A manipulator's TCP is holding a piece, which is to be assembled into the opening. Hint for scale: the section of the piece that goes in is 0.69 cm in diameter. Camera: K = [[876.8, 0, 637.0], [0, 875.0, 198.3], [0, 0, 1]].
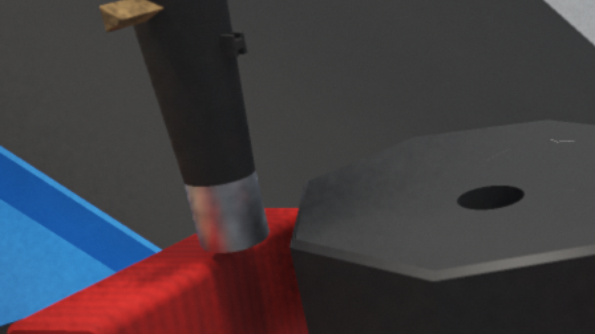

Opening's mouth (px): (490, 197)
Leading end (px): (235, 240)
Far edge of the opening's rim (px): (484, 186)
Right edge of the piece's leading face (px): (269, 234)
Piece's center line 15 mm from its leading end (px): (203, 105)
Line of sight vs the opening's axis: 70°
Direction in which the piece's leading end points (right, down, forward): [0.05, 0.93, 0.36]
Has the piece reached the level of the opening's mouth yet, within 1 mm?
Yes
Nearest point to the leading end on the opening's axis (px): (490, 196)
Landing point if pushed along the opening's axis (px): (236, 241)
